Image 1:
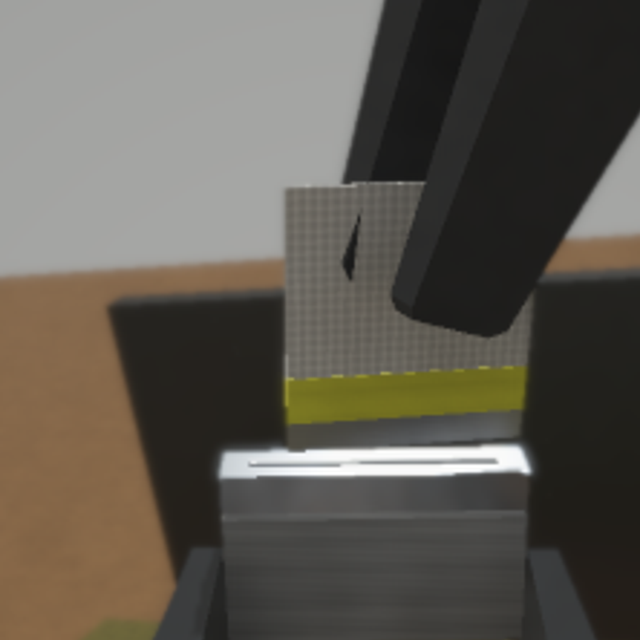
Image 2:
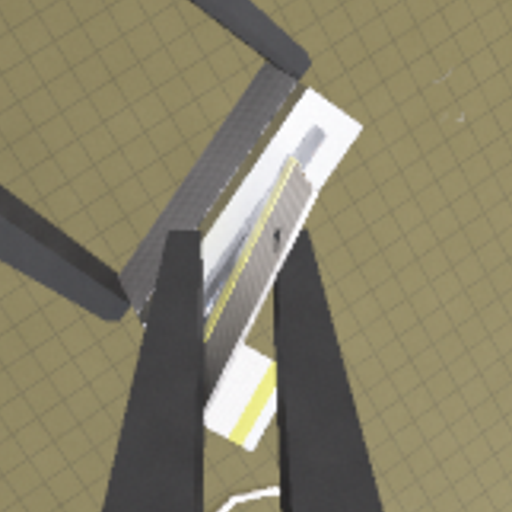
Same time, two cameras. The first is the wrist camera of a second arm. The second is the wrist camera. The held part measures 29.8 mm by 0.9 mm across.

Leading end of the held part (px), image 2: (239, 256)
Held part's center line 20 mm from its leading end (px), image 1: (411, 294)
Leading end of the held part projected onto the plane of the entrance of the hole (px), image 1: (404, 462)
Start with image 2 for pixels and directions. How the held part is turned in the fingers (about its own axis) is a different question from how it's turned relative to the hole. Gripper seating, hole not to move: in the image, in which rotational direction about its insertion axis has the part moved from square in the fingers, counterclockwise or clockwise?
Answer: Clockwise
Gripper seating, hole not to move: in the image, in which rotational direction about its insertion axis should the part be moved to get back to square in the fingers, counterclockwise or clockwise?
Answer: Counterclockwise
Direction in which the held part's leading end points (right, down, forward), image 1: [-0.04, 0.81, 0.58]
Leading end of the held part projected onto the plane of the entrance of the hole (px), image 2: (235, 251)
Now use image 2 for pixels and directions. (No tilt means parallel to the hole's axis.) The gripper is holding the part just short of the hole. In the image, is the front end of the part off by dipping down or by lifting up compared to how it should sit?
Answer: down
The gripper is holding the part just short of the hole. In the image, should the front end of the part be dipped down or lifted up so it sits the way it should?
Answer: up
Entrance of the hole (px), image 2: (252, 227)
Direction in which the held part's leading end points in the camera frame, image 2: [-0.06, -0.22, 0.97]
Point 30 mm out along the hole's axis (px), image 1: (372, 219)
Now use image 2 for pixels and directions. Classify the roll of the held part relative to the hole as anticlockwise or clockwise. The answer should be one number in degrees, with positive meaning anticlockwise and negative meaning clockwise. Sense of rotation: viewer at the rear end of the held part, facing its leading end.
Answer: 9
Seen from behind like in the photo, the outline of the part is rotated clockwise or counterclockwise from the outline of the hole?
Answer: counterclockwise
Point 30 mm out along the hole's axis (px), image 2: (314, 296)
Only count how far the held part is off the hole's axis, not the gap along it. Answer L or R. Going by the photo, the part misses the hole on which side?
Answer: L
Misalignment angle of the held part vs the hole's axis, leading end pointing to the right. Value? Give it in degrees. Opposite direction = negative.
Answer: 10
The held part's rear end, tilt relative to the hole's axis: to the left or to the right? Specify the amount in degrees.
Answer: 10° left
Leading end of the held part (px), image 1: (404, 443)
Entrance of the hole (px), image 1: (374, 462)
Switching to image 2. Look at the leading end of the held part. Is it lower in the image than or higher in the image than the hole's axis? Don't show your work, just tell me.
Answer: Lower
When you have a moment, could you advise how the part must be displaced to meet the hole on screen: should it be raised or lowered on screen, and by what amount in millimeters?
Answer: Raised, 3.1 mm
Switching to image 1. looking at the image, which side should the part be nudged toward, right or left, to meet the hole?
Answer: left
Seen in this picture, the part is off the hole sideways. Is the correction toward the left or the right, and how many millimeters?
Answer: Toward the left, 3.9 mm
